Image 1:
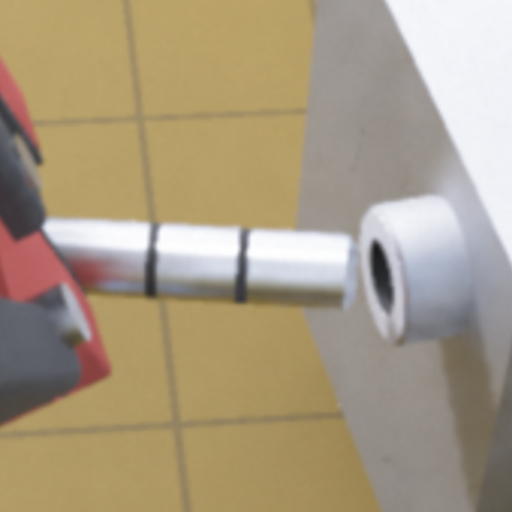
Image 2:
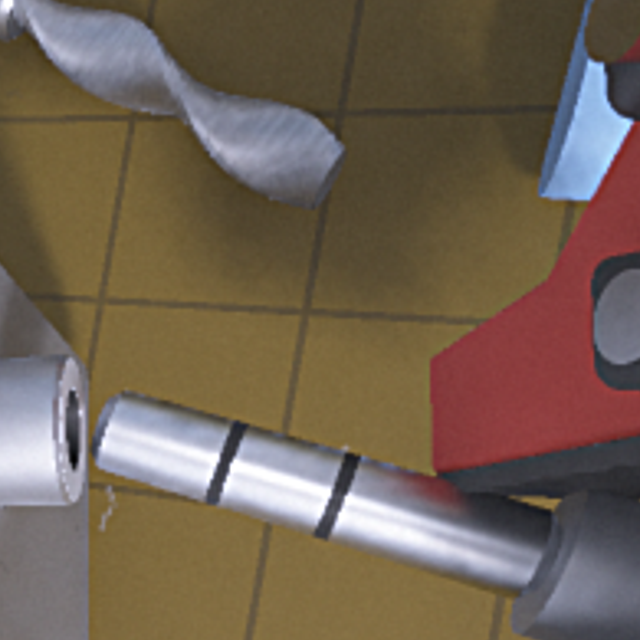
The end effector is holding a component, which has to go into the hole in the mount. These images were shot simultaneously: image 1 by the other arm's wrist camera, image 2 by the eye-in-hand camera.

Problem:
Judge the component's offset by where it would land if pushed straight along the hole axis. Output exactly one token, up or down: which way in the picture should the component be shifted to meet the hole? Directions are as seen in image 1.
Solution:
down
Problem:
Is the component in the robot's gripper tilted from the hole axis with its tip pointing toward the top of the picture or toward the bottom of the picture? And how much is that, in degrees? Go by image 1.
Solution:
Down, 14°
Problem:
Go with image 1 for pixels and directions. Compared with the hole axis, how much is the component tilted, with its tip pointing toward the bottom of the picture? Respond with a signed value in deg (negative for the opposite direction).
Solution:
14
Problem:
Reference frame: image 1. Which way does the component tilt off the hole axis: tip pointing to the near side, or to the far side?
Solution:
Near side
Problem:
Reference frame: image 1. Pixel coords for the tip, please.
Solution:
(356, 273)
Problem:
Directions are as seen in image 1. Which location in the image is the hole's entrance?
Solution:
(382, 277)
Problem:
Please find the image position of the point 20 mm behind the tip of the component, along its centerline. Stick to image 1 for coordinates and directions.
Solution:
(118, 259)
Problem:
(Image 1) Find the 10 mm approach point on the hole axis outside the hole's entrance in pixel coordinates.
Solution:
(268, 298)
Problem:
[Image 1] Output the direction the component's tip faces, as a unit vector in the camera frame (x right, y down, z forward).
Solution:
[1.00, 0.06, -0.03]
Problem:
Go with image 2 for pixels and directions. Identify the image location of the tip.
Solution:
(101, 425)
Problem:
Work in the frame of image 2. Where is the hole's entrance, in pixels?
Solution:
(73, 429)
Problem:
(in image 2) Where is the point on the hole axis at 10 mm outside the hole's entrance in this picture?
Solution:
(208, 422)
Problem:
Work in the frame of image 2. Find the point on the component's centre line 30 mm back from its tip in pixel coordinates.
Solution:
(547, 559)
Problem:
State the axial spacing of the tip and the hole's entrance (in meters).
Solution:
0.0023 m
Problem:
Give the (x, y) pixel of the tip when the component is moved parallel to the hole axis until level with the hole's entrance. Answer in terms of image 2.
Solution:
(70, 427)
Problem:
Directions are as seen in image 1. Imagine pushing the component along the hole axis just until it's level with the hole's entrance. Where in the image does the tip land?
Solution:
(383, 268)
